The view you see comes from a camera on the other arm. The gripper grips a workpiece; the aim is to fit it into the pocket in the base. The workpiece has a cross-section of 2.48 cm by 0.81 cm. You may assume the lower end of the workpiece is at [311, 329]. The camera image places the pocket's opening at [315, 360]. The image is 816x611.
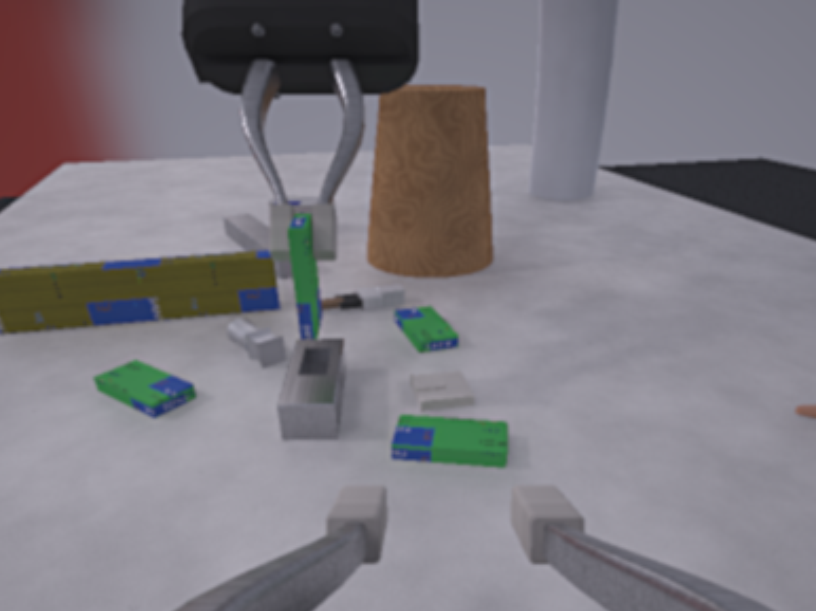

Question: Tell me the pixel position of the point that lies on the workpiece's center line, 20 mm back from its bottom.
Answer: [307, 288]
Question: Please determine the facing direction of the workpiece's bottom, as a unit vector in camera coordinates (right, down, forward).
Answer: [0.00, 0.81, 0.58]
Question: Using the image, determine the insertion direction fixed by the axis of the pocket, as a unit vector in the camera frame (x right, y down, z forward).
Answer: [0.00, 0.81, 0.58]
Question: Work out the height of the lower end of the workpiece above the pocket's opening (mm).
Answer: 16.8
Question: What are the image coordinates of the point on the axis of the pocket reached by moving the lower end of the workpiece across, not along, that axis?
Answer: [311, 329]
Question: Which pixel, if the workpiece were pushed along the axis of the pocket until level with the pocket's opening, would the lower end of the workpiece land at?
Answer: [315, 360]
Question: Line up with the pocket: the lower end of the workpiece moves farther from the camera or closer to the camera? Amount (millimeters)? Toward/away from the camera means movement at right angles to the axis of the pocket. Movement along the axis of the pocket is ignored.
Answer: Can't tell exactly from this view: somewhere between 5.0 mm closer and 6.0 mm farther. A closer look or another angle would help.
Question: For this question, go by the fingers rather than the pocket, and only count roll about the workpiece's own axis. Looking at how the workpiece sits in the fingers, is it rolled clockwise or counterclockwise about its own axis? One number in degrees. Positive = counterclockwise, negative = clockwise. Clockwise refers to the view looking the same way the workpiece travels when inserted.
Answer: 0
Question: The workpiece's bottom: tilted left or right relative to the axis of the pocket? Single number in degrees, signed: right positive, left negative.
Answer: 0
